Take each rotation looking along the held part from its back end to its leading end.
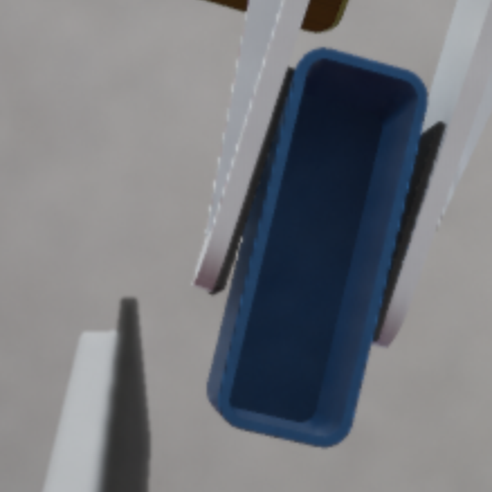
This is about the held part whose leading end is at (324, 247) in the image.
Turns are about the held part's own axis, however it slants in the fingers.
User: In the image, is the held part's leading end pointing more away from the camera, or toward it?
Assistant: Toward

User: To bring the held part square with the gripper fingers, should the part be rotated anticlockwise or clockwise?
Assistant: Anticlockwise

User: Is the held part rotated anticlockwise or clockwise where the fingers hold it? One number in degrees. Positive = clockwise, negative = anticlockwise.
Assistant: 4
